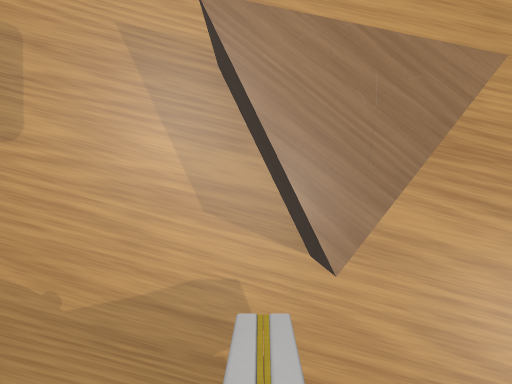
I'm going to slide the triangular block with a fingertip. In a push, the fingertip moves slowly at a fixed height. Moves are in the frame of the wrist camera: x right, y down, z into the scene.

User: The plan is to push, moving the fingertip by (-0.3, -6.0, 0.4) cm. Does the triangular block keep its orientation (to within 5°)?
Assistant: No
